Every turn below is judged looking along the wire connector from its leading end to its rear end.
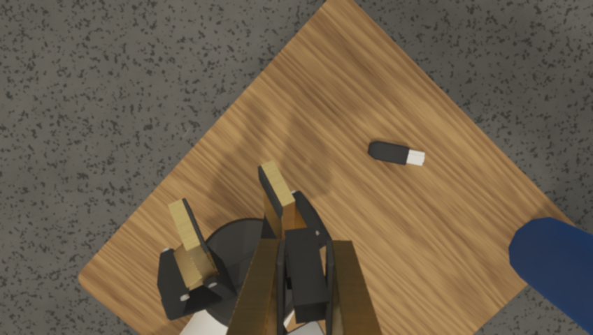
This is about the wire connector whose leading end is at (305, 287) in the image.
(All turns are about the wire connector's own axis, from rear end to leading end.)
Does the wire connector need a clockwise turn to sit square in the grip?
no
